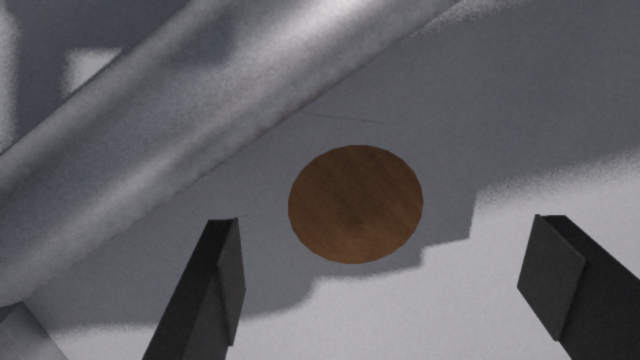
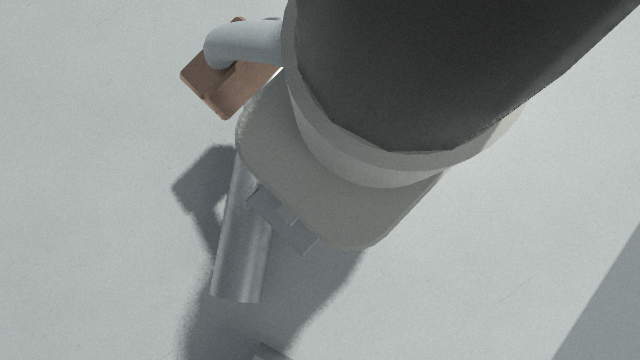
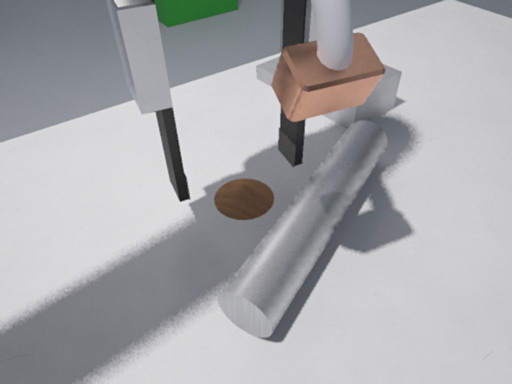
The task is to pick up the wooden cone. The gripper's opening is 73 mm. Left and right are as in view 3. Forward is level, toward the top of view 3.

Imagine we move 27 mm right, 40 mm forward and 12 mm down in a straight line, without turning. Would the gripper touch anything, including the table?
No
